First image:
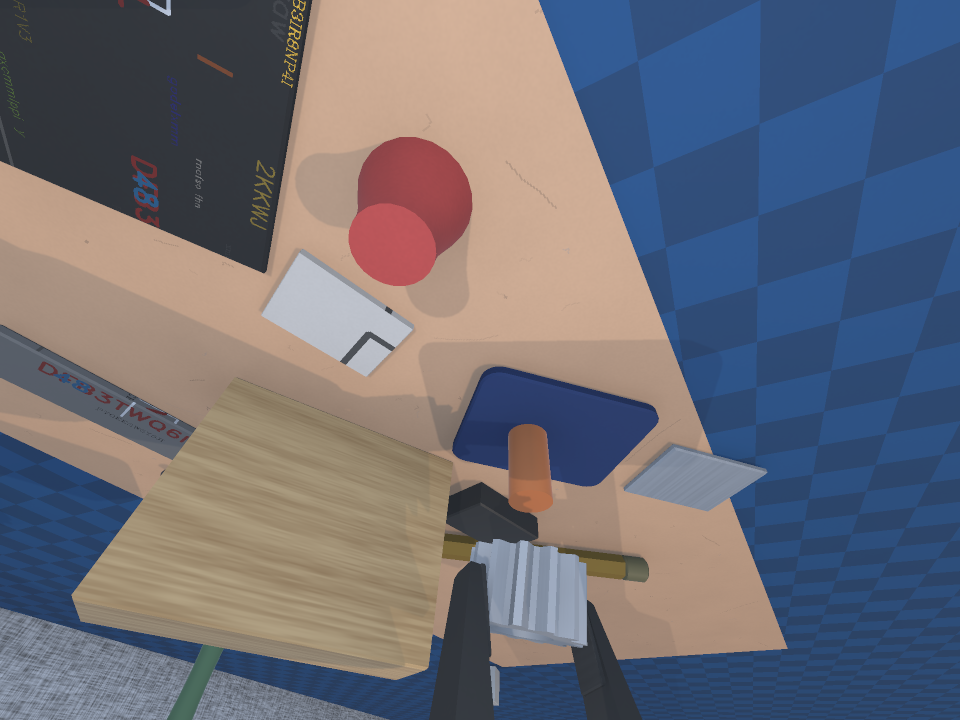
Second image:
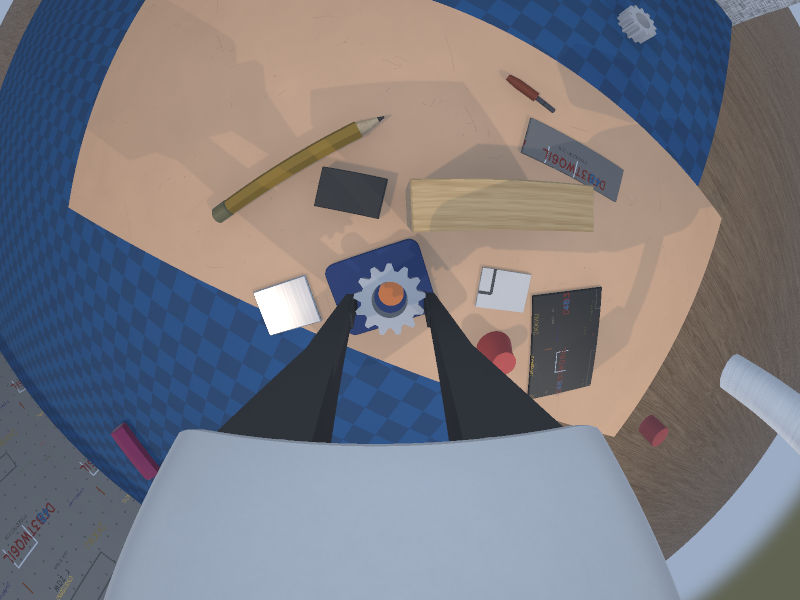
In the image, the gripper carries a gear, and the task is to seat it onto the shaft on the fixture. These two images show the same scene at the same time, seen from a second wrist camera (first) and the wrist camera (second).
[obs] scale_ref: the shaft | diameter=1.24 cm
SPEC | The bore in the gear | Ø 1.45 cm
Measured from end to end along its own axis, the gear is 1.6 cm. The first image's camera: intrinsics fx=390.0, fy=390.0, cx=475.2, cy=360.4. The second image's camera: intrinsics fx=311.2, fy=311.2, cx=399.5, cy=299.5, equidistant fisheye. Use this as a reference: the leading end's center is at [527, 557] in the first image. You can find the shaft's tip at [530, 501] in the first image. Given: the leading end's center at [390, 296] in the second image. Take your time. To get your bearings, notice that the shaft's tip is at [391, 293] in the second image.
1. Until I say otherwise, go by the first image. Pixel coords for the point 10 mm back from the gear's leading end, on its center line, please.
[524, 602]
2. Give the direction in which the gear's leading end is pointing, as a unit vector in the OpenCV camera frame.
[0.17, -0.76, 0.62]
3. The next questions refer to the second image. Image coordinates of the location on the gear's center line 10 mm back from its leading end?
[389, 298]
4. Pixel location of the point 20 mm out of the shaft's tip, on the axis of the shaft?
[390, 305]
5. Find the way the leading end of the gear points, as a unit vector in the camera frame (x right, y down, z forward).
[-0.02, -0.08, 1.00]
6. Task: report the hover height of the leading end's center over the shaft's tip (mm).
14.3
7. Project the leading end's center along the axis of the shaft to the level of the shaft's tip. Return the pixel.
[390, 289]
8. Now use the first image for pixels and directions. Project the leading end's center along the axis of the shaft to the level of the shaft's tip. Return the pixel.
[525, 505]
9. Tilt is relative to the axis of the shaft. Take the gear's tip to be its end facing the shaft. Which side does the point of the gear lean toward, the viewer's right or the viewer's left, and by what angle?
The viewer's right, 7°
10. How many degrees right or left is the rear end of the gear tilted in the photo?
7° left.
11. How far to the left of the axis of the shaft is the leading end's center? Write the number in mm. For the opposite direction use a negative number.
1.4
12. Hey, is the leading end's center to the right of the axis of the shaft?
No
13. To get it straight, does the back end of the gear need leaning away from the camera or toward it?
Toward the camera
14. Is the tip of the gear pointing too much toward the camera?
Yes
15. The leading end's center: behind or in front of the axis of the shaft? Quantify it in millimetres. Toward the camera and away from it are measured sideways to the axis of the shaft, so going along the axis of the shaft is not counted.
1.8 mm behind
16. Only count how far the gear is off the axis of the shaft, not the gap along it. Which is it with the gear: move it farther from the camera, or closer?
Move it closer to the camera, 1.8 mm.
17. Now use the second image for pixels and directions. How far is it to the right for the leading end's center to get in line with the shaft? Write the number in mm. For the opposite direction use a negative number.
0.1
